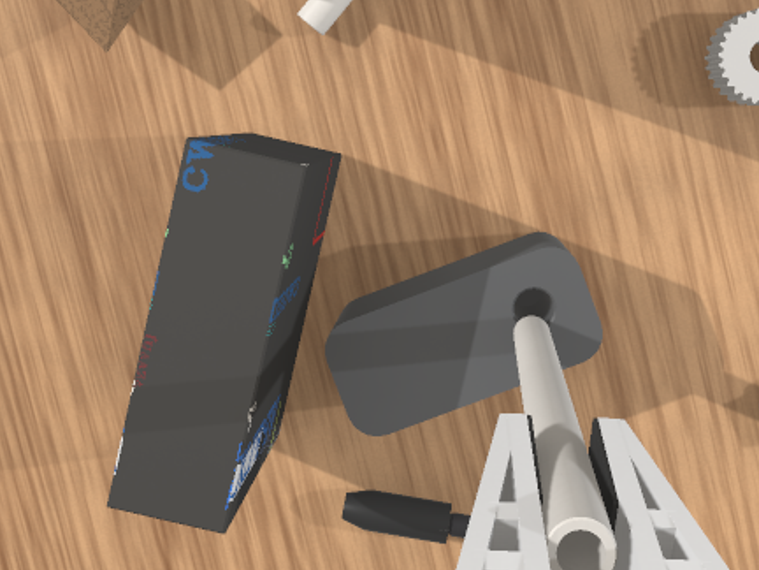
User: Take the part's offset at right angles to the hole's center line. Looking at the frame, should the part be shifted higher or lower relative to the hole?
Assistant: Higher

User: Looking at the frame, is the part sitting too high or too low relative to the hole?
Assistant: Too low

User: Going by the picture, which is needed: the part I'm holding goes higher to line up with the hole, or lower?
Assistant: higher

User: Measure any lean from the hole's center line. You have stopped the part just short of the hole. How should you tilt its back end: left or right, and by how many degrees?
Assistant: Right, 2.1°
